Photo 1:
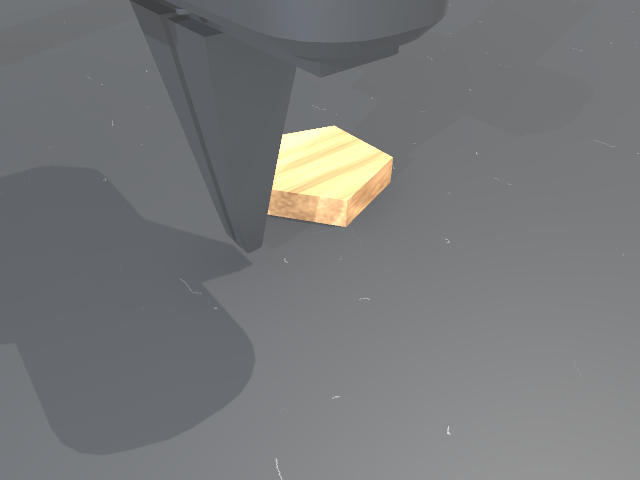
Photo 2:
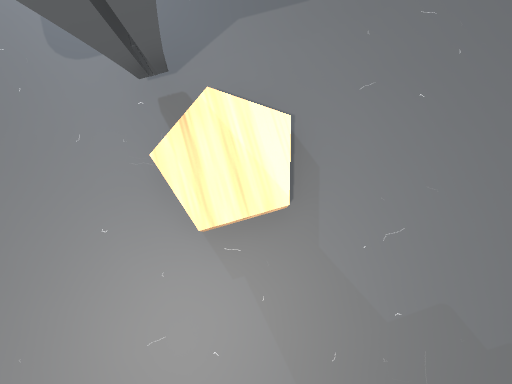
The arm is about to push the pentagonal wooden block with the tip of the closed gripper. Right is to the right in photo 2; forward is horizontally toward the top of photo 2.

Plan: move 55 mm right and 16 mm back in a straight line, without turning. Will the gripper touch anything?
Yes.
